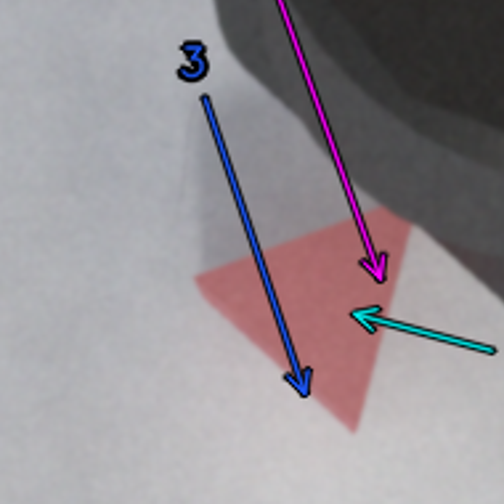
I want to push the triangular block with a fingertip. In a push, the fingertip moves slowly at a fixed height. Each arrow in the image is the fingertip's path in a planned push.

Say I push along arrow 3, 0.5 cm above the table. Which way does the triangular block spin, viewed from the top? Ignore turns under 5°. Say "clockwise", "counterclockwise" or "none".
counterclockwise
